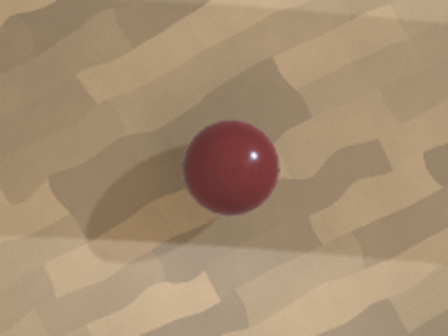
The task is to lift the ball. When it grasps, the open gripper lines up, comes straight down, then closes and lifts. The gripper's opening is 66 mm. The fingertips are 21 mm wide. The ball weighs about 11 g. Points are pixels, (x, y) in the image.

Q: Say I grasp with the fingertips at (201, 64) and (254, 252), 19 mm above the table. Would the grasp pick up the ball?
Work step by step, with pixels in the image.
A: Way in: clear.
The fingers overlap it by 14 mm from their tips.
Width at the pads: 31 mm
Once gripped, the pads press on it about 10° from head-on.
Weight: about 11 g
Center of mass: (230, 168), 0 mm horizontally from the middle of where it's gripped
The pads can hold that.
Answer: Yes
